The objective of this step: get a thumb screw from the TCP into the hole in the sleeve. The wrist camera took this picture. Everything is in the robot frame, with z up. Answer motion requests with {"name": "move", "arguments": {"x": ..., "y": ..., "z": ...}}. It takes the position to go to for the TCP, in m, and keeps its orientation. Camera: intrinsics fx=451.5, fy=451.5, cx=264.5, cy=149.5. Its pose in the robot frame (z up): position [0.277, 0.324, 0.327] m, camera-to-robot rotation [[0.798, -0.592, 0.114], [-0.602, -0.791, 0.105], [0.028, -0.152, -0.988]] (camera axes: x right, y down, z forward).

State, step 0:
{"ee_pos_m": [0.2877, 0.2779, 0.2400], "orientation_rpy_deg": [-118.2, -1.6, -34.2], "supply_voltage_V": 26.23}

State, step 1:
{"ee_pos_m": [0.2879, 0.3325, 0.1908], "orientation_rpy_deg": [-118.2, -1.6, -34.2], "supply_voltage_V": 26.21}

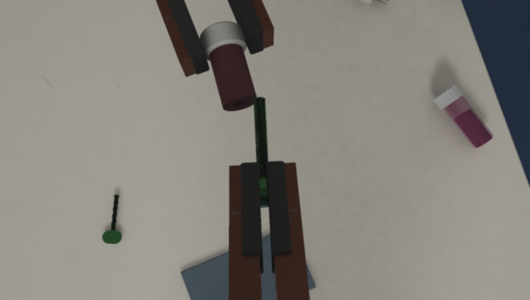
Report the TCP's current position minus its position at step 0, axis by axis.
[0.0002, 0.0546, -0.0492]
